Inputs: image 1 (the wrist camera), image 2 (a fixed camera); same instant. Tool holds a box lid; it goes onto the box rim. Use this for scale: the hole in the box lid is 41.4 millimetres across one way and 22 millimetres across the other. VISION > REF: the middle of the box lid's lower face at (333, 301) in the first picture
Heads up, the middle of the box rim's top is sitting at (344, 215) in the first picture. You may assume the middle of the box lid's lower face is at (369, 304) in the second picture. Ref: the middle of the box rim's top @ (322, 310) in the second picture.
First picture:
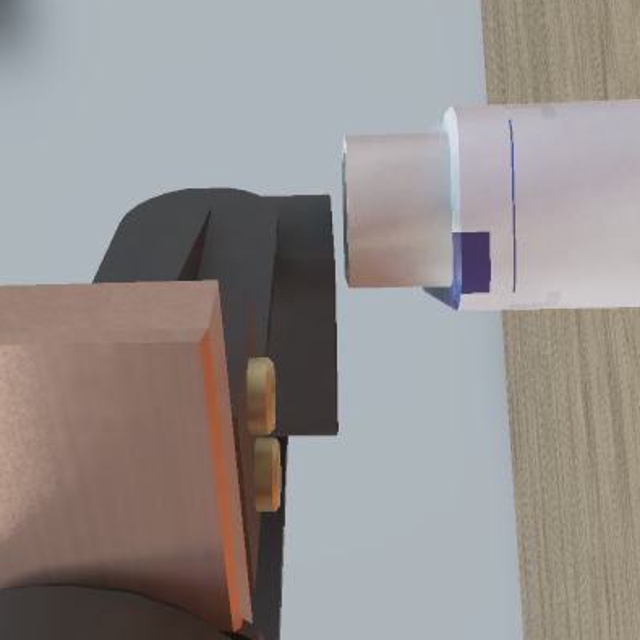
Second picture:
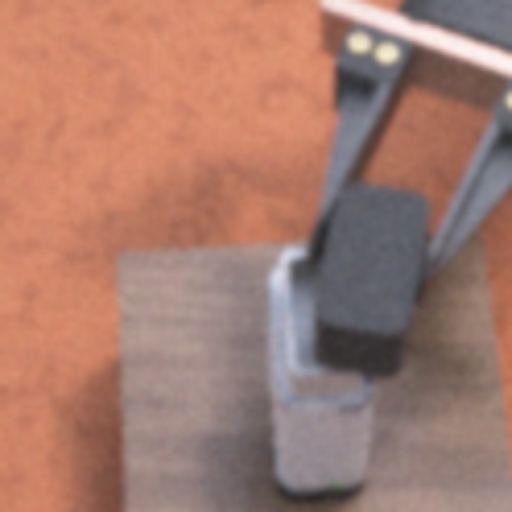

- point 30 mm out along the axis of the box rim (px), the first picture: (149, 221)
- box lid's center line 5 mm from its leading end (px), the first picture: (300, 302)
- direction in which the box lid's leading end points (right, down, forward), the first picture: [1.00, -0.02, -0.08]
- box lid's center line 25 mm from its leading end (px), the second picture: (373, 257)
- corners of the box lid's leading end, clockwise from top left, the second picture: (340, 228), (429, 244), (400, 383), (308, 366)
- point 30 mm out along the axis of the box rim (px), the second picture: (324, 254)
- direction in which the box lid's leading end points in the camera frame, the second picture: [0.01, 0.51, 0.86]
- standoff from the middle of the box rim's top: 2.0 mm
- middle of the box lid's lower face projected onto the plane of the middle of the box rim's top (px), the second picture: (369, 307)
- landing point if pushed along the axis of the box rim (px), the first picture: (347, 301)
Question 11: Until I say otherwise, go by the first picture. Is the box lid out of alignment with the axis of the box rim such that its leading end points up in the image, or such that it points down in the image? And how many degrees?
down, 0.3°
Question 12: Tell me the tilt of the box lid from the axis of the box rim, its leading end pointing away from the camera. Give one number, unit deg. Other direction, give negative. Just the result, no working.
+0.6
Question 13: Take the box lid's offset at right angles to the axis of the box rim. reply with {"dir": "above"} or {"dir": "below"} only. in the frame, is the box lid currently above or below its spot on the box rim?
{"dir": "below"}
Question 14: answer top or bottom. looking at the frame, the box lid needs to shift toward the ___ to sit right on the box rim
top
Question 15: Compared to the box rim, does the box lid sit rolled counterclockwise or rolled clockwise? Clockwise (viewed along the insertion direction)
clockwise
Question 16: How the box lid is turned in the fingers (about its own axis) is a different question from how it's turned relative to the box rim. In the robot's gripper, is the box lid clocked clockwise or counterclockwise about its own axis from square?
counterclockwise
